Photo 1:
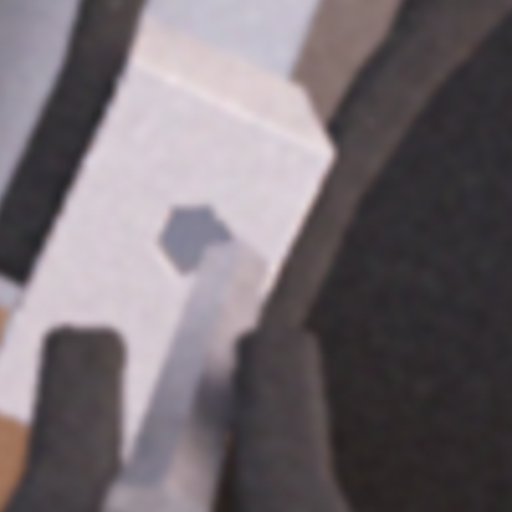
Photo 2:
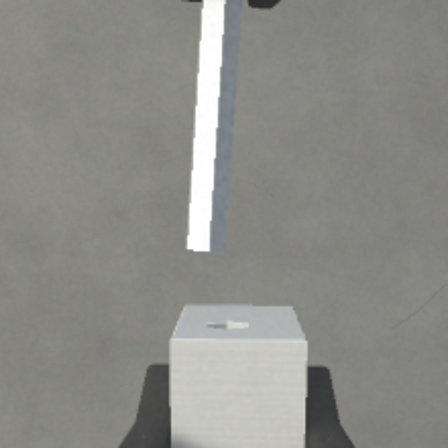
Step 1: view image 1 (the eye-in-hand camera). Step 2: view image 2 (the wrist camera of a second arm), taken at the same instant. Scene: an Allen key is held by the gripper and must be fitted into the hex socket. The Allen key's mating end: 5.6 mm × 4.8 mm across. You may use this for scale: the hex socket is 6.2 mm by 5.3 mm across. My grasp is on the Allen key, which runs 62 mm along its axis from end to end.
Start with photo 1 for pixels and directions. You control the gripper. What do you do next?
Swing the Allen key's rear end 5° right and 3° up in the image, pivoting on its tip. Roll it 10° clockwise, as seen from its rear end. Shift the Allen key 2.9 mm left and 0.7 mm up in the image. Then push it straight in.
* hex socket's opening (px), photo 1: (193, 241)
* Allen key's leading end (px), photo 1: (233, 272)
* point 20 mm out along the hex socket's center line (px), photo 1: (193, 290)
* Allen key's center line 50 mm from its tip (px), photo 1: (162, 500)
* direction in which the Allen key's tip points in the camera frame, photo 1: [0.07, -0.28, 0.96]
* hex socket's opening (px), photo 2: (227, 325)
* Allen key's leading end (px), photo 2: (205, 253)
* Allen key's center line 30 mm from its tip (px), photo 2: (220, 14)
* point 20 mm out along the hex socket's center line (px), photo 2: (228, 172)
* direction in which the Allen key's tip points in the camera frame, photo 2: [-0.07, 0.99, 0.13]
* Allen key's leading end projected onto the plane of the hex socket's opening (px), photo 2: (204, 325)
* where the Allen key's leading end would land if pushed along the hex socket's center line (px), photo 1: (231, 249)
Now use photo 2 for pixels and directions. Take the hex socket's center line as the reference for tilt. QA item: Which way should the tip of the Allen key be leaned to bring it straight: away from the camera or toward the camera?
The tip should be leaned 5° away from the camera.
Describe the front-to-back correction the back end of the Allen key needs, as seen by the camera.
Leaning toward the camera
